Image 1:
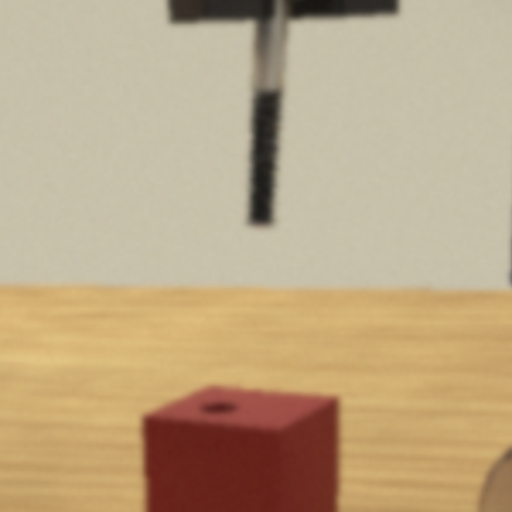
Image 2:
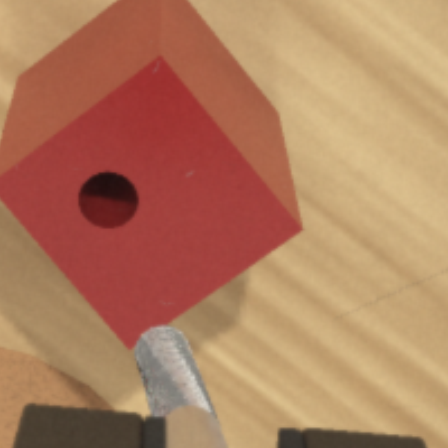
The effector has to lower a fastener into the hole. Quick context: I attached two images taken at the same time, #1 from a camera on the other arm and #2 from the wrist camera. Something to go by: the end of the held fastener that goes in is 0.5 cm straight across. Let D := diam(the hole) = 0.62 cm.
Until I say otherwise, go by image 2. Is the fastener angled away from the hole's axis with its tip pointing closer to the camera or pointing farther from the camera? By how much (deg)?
farther, 5°
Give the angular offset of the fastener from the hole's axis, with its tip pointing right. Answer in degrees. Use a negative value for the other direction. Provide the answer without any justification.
-6
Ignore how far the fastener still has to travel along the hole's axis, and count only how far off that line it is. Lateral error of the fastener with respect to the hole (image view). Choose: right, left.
Right
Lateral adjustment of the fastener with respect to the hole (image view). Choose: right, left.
Left
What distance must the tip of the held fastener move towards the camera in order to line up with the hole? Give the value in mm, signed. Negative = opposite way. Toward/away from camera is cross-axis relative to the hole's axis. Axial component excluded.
4.0
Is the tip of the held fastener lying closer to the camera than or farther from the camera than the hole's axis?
farther
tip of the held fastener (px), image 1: (260, 226)
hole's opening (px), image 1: (218, 407)
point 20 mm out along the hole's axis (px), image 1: (215, 276)
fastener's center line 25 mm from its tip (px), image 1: (270, 43)
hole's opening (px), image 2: (108, 200)
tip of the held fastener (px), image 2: (162, 351)
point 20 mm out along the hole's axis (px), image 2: (102, 275)
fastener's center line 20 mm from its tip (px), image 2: (192, 441)
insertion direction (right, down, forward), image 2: [0.12, -0.33, 0.93]
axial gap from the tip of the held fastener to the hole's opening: 27.2 mm
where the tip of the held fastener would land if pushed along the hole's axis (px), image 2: (162, 238)
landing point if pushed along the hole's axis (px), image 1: (262, 409)
